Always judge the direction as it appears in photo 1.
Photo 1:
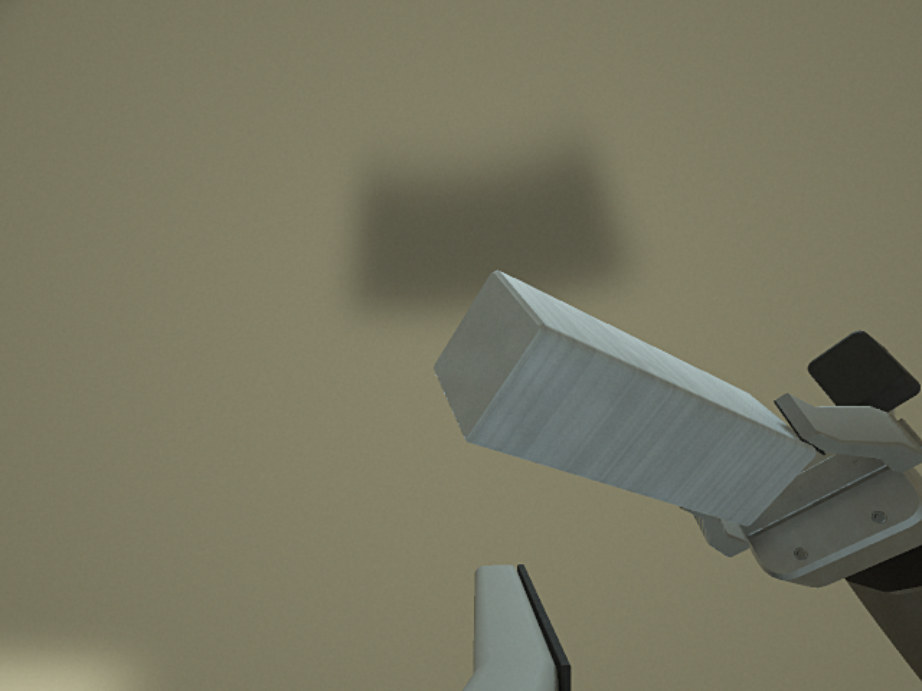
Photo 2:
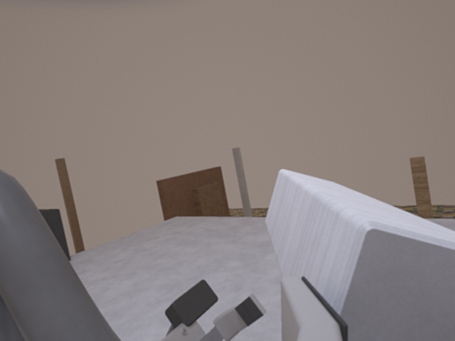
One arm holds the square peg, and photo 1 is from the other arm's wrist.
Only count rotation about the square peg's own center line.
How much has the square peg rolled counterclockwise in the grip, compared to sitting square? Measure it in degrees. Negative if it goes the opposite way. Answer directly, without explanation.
15
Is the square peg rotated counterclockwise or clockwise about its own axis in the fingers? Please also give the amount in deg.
counterclockwise, 15°
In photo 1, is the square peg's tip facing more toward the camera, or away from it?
toward
